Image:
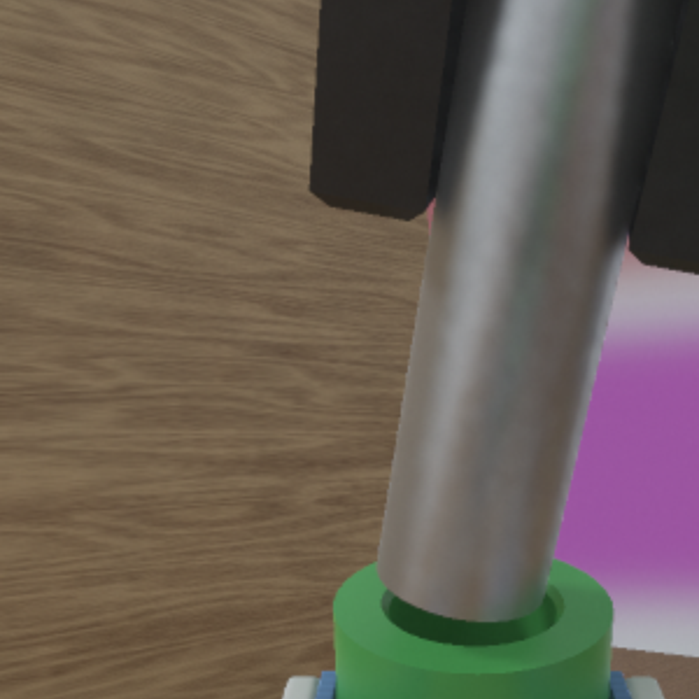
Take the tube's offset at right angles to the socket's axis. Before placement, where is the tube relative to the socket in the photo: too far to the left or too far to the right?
It's too far to the left.

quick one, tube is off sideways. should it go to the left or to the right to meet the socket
to the right

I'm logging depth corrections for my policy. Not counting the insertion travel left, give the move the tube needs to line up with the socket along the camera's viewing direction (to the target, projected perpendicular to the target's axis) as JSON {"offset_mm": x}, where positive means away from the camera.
{"offset_mm": 2.2}

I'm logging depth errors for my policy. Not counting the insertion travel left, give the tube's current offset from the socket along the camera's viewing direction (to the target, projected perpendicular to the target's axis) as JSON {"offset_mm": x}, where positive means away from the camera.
{"offset_mm": -2.2}

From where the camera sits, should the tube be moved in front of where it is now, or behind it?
behind

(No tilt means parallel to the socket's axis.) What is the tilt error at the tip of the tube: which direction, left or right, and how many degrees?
Left, 10°
